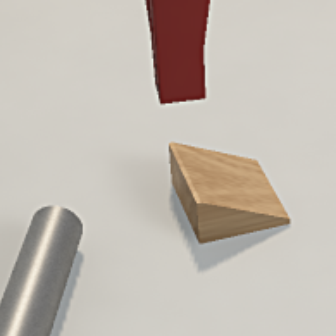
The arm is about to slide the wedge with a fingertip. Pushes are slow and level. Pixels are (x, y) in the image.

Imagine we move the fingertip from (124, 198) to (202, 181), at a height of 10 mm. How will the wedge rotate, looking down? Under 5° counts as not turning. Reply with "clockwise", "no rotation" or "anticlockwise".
clockwise
